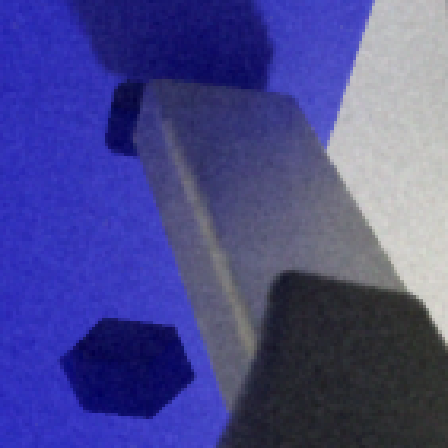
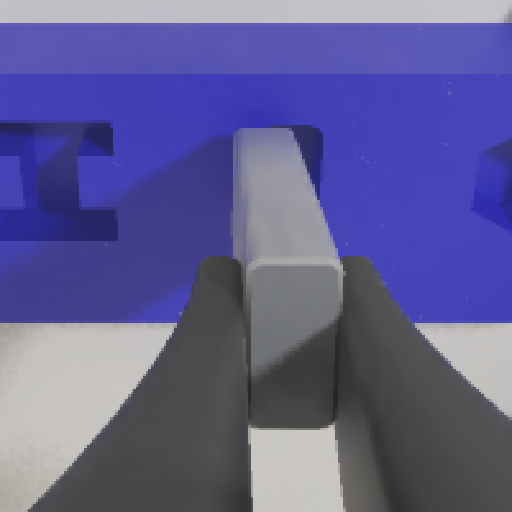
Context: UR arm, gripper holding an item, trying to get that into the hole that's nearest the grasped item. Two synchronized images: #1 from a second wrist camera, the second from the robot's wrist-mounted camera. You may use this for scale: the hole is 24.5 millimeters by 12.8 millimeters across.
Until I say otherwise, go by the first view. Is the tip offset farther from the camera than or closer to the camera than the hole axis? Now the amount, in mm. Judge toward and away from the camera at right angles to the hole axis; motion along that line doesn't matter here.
Closer, 4.5 mm

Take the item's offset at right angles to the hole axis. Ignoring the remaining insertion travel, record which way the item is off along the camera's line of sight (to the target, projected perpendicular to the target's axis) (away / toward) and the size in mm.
Toward, 4.5 mm

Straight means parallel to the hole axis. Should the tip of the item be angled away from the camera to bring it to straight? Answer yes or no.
yes

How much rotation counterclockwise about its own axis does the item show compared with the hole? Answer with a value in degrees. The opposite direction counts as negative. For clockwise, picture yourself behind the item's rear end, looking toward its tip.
0.0

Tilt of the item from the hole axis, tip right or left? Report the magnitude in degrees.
Left, 7.7°

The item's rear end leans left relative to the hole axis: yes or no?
No

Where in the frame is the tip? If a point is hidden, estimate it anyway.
[214, 120]

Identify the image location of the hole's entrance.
[186, 128]

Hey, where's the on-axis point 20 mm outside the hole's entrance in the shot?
[195, 192]

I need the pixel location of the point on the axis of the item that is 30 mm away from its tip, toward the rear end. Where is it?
[266, 231]

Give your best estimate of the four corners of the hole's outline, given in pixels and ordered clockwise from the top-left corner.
[116, 77], [272, 105], [252, 176], [102, 151]

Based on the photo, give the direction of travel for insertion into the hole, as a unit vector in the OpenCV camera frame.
[-0.10, -0.58, 0.81]

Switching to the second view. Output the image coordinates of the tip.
[262, 186]

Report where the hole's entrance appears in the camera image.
[289, 182]

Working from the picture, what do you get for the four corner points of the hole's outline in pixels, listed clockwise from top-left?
[259, 126], [323, 126], [317, 236], [256, 236]

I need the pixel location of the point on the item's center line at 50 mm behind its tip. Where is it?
[280, 279]

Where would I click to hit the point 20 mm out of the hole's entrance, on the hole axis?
[296, 226]

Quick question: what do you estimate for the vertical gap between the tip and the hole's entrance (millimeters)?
7.5 mm

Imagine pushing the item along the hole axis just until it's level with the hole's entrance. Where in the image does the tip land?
[261, 171]

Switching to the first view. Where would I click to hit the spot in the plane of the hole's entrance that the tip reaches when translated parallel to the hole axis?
[210, 97]

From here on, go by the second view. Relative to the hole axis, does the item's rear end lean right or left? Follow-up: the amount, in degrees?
Right, 1.6°
